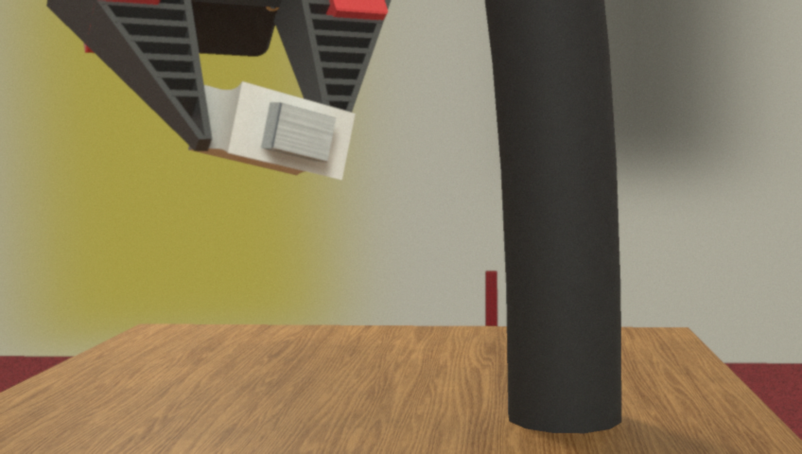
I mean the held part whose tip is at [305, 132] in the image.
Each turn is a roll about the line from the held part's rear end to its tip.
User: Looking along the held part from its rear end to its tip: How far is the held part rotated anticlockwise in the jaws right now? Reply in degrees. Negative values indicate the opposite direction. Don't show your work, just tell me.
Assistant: +12
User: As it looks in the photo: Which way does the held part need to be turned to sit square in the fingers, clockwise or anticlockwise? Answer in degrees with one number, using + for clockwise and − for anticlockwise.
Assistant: -12
